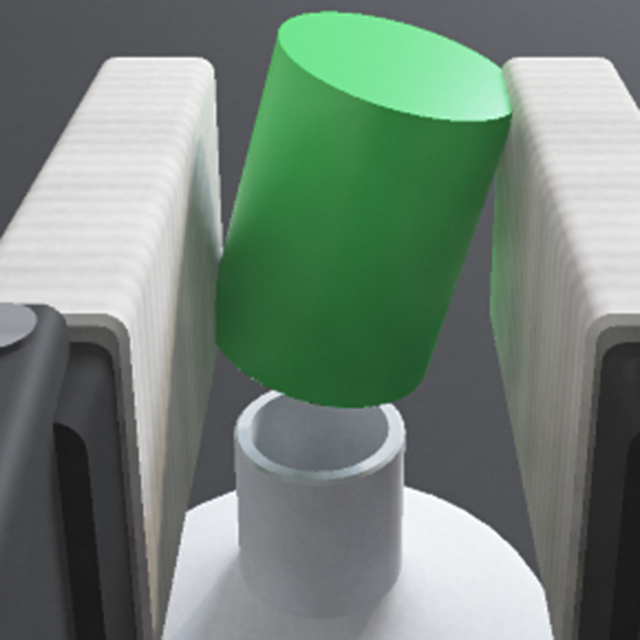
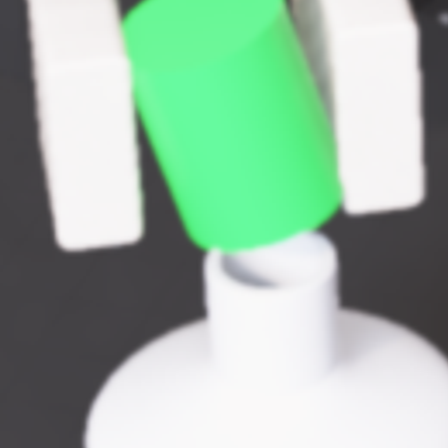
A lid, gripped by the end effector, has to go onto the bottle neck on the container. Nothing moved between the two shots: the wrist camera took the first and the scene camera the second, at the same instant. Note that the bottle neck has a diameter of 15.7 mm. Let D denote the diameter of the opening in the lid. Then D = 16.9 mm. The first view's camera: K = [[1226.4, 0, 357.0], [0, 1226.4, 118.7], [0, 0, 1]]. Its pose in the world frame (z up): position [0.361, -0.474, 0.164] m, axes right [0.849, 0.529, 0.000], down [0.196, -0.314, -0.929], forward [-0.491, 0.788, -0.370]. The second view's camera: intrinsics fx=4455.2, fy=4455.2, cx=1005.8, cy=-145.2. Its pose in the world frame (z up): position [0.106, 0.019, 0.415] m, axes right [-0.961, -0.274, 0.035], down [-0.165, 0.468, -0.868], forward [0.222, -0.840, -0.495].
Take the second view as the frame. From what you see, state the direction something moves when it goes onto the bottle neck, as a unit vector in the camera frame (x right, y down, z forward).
[-0.03, 0.87, 0.50]
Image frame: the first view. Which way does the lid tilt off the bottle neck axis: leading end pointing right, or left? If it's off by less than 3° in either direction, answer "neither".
left
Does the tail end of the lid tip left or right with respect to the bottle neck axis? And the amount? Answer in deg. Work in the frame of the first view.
15° right
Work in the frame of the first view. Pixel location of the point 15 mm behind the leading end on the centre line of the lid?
(360, 193)
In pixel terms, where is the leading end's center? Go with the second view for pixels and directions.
(268, 201)
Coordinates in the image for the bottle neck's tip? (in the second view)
(270, 259)
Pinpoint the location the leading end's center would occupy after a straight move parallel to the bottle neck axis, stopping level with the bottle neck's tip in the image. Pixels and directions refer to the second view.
(272, 262)
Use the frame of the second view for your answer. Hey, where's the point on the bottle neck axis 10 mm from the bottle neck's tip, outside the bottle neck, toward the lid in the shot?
(267, 192)
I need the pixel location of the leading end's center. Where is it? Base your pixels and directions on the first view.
(317, 337)
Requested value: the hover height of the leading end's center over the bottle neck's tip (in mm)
9
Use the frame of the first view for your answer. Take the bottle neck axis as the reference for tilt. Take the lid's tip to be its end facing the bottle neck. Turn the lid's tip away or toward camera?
toward
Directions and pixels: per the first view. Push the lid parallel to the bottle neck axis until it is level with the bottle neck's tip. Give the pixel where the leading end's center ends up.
(319, 422)
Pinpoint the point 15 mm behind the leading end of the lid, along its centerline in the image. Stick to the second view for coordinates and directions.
(230, 104)
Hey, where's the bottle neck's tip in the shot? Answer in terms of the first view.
(319, 427)
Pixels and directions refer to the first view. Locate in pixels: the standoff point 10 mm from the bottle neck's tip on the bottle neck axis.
(318, 333)
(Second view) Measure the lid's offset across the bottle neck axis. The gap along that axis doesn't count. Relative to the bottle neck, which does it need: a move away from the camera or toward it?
away
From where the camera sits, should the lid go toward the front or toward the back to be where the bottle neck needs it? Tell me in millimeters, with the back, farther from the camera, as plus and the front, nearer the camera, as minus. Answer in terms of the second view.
+1 mm
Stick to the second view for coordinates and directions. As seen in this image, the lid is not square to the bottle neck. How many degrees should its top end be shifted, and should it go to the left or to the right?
15 degrees, to the right
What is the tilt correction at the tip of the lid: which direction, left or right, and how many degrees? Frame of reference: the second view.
Left, 15°
